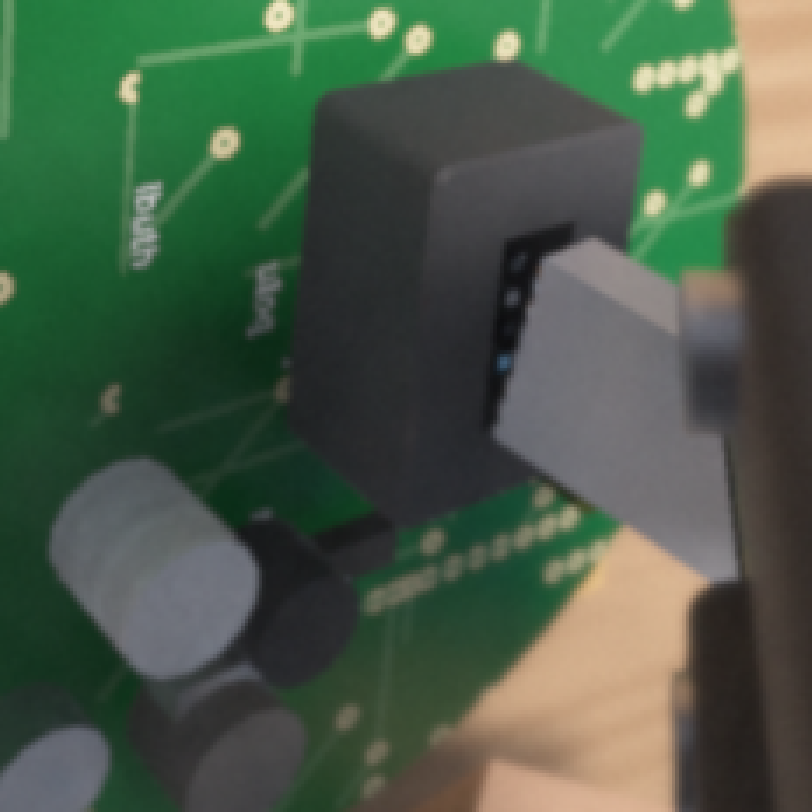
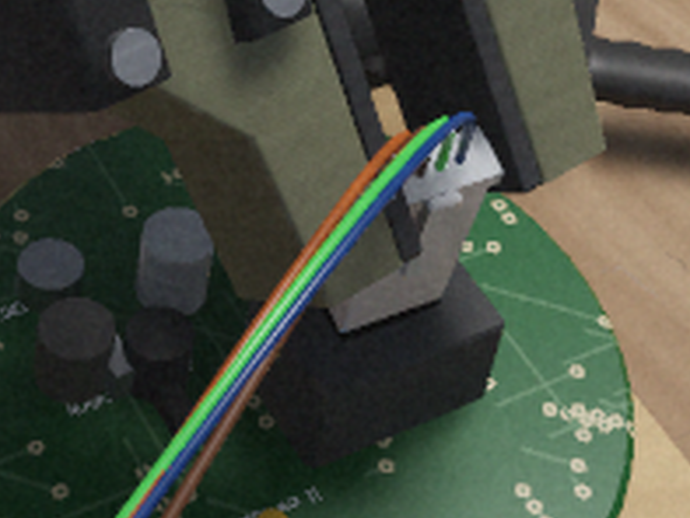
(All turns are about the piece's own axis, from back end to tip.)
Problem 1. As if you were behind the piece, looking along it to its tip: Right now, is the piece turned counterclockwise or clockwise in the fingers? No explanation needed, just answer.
Clockwise
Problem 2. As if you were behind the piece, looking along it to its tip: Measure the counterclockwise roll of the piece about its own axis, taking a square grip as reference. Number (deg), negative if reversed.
-13
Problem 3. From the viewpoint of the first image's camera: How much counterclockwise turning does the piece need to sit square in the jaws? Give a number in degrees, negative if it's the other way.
+13
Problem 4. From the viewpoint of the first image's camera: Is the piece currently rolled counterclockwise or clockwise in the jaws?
Clockwise
